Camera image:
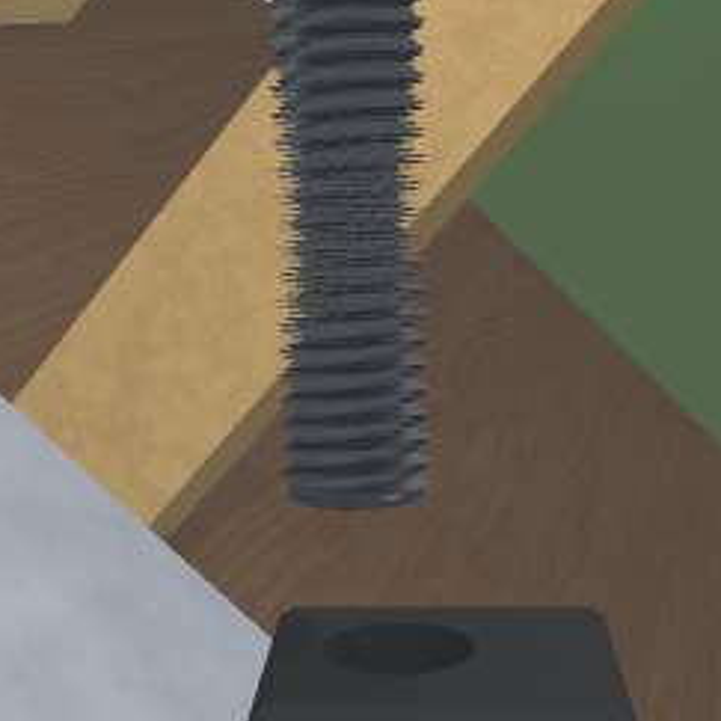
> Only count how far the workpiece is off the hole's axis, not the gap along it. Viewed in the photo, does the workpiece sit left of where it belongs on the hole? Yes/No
Yes

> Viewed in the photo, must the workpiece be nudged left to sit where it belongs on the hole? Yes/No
No

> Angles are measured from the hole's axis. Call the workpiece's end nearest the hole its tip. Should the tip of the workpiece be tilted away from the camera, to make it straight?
Yes

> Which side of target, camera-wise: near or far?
Far.
